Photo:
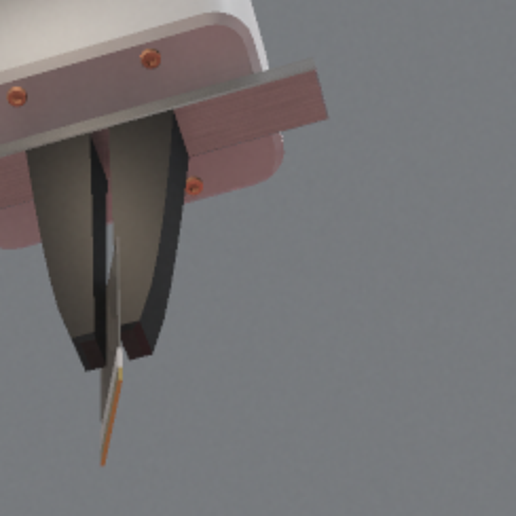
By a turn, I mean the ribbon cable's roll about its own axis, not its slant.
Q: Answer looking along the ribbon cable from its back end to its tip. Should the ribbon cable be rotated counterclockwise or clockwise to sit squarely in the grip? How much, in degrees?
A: 27 deg clockwise
